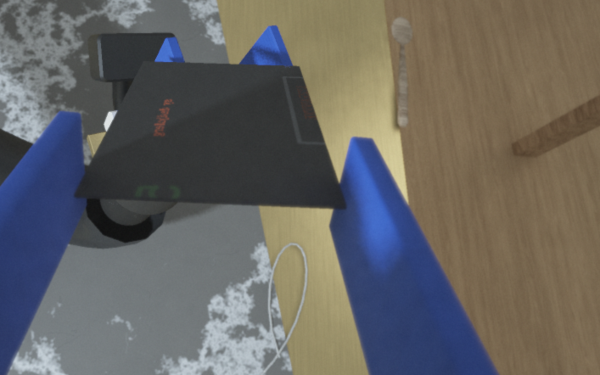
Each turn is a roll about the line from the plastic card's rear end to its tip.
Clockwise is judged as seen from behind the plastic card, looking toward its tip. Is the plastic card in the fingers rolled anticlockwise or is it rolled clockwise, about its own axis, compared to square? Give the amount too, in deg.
3° anticlockwise

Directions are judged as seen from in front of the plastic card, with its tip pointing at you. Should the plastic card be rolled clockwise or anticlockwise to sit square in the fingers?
anticlockwise

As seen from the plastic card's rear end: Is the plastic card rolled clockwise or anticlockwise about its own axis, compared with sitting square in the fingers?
anticlockwise
